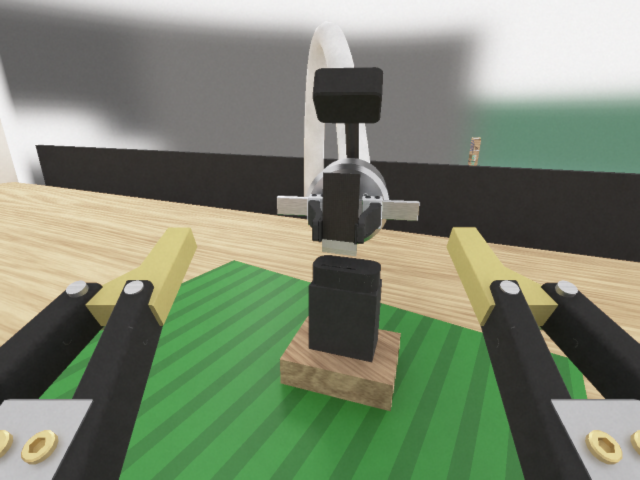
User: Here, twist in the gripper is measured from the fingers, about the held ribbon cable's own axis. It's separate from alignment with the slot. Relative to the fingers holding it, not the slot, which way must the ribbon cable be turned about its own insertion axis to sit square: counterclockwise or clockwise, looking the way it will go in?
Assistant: Counterclockwise

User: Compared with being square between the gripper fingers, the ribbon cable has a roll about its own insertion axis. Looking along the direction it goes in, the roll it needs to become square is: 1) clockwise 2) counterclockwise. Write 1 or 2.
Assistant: 2

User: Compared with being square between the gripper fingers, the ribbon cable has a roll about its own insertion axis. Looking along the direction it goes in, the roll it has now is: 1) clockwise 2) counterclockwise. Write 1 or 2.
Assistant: 1
